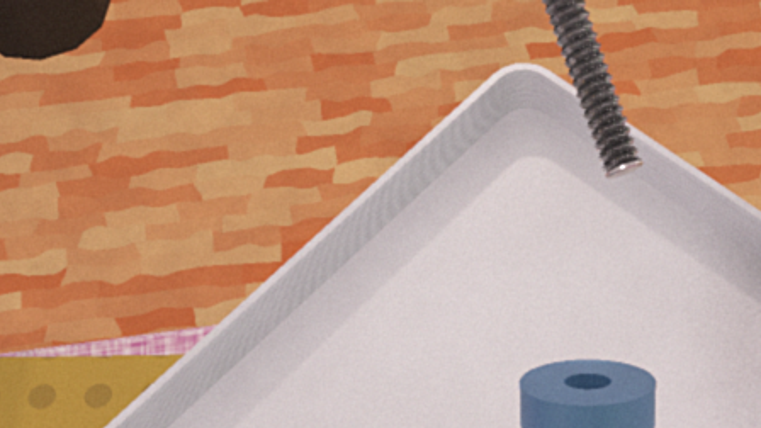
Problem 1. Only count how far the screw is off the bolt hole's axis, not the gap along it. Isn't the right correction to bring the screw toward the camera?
No
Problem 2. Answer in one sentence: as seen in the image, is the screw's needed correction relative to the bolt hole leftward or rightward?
Its needed correction is leftward.
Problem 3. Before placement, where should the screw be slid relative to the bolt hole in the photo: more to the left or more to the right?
It should be slid more to the left.
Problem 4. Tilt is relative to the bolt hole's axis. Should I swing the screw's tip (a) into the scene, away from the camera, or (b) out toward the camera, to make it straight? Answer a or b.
a
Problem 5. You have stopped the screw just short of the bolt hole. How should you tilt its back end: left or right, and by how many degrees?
Right, 20°
